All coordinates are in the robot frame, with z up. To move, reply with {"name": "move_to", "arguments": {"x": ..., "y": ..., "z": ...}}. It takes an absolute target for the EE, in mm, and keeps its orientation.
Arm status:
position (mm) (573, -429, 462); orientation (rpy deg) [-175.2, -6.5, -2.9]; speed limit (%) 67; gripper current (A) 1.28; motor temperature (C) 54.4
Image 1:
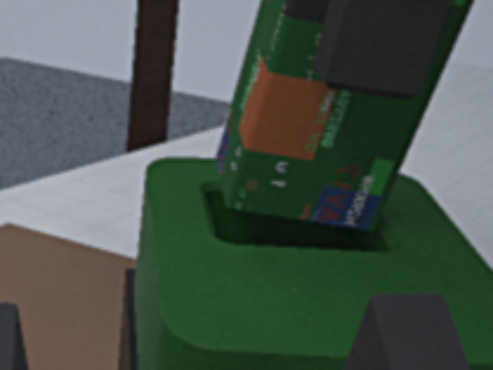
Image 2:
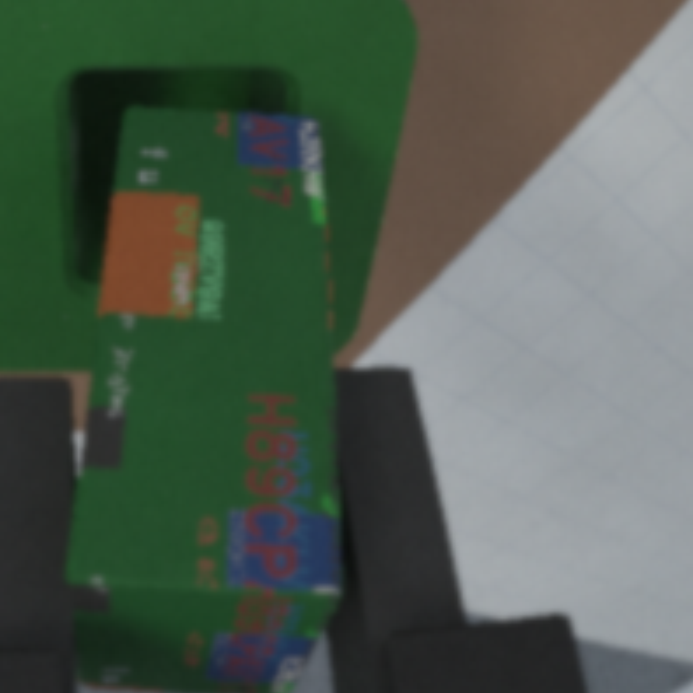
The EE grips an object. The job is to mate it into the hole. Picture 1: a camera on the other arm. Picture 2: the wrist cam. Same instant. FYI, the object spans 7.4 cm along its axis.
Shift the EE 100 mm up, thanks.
{"name": "move_to", "arguments": {"x": 573, "y": -429, "z": 562}}
